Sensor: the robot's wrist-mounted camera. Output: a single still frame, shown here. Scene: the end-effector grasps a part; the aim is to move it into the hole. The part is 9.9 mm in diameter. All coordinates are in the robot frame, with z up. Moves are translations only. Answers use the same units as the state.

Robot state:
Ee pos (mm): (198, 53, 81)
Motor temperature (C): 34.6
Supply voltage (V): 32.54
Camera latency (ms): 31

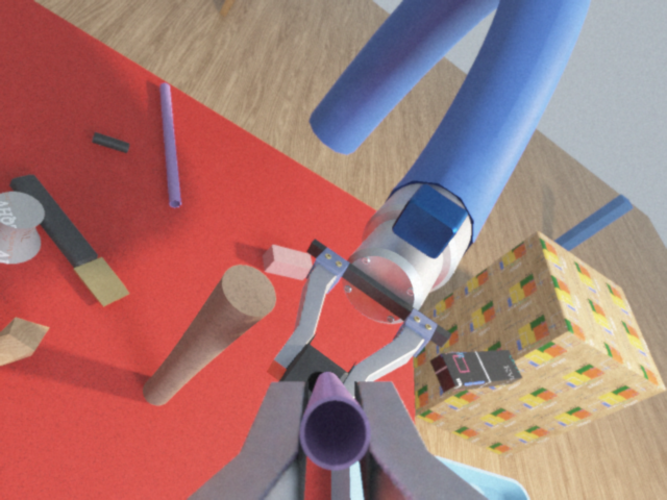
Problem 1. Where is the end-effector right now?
(198, 53, 81)
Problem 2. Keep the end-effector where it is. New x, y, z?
(198, 53, 81)
